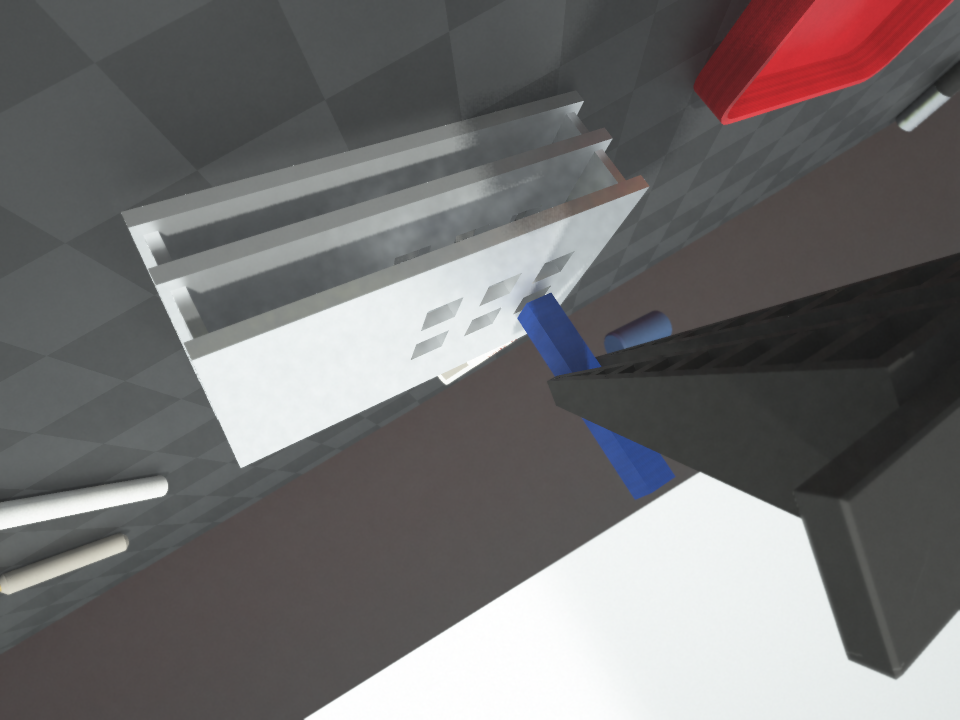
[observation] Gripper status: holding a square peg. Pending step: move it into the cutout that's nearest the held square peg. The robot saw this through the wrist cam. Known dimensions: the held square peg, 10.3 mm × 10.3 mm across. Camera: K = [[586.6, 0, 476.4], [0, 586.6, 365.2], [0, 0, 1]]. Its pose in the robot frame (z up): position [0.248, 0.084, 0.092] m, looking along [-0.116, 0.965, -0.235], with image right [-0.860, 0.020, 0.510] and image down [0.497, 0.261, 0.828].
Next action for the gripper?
It's lined up and straight, so guide it straight in.
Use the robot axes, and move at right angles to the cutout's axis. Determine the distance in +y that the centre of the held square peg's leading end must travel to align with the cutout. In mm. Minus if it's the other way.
-0.5
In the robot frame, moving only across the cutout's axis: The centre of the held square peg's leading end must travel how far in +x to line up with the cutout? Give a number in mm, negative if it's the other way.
-0.2
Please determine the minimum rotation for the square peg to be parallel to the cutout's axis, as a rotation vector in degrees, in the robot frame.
[0, 0, 0]
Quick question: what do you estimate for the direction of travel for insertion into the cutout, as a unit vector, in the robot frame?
[0.00, 0.00, -1.00]
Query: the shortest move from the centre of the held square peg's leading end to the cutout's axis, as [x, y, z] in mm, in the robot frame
[-0.2, -0.5, 0.0]
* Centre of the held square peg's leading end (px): [533, 305]
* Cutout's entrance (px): [531, 300]
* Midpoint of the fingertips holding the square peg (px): [573, 381]
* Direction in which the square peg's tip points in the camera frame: [-0.51, -0.83, 0.23]
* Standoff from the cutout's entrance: 1.8 mm
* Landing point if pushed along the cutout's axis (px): [531, 301]
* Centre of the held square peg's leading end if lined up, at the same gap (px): [534, 304]
